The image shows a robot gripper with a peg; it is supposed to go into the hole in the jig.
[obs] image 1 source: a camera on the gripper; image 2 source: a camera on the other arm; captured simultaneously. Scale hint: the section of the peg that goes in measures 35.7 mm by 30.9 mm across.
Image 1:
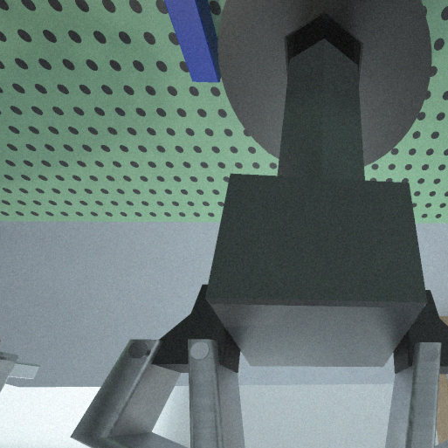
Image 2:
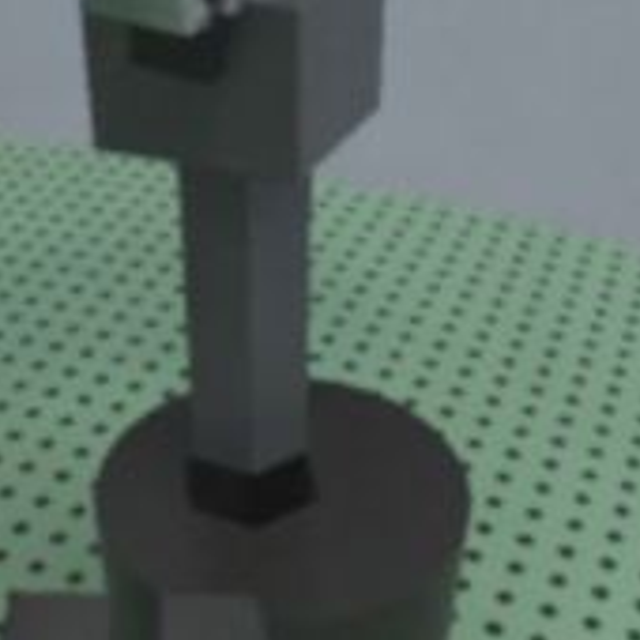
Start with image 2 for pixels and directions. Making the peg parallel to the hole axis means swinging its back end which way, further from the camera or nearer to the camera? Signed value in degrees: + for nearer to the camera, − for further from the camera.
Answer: 0.0

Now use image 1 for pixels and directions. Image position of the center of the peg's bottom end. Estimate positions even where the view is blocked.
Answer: (323, 83)

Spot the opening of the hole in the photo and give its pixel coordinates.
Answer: (323, 66)

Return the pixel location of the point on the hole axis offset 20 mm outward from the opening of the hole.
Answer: (323, 89)

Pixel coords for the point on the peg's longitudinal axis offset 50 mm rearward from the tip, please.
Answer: (322, 152)

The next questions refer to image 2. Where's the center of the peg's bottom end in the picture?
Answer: (247, 435)

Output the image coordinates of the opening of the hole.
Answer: (250, 478)

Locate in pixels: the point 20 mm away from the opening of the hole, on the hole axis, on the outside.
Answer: (249, 424)

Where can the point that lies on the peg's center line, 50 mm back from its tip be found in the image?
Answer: (244, 282)

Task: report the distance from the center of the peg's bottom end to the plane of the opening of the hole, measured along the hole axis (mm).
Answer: 15.7 mm

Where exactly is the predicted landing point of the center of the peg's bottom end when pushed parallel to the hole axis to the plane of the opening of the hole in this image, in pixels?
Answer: (248, 478)

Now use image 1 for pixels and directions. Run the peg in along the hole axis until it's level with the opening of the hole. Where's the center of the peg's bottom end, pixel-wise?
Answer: (323, 65)
